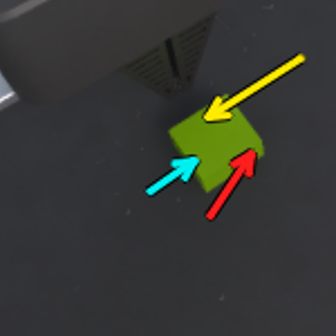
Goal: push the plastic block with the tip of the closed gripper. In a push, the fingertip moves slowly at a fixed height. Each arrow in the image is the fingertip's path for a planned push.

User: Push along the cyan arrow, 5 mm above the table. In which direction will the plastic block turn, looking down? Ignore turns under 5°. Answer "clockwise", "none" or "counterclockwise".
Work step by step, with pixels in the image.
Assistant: The push goes from [149, 191] to [194, 160].
In the image, it goes mostly right.
The center of mass is at [216, 142].
The push's line passes through the center of mass.
Pushing right, through the center of mass, slides it with almost no turn.
Answer: none
